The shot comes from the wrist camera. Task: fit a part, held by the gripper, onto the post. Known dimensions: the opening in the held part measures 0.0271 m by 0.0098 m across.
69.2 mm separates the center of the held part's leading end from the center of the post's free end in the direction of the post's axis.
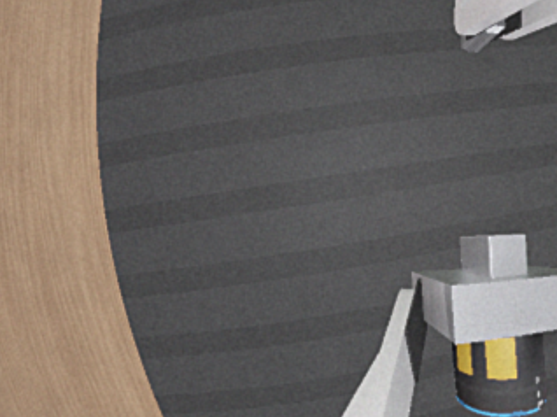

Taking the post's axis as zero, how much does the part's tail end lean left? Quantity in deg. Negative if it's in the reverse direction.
-0.6

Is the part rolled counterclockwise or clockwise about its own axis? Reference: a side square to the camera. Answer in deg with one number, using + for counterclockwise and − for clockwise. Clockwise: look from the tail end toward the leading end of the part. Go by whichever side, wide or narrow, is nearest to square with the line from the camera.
-21.0

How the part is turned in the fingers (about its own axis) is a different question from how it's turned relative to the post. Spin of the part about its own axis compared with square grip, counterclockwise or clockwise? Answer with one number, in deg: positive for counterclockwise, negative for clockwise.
-22.0

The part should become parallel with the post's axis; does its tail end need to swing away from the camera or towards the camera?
away

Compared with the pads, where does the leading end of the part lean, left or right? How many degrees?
1.6° left

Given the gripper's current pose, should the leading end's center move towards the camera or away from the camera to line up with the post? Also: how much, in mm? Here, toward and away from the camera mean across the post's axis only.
3 mm away

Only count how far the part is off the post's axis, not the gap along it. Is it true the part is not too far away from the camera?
Yes

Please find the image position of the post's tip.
[482, 42]

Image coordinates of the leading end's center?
[490, 235]

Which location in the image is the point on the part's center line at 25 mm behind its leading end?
[494, 307]

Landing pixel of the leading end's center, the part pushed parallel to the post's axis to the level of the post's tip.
[484, 39]
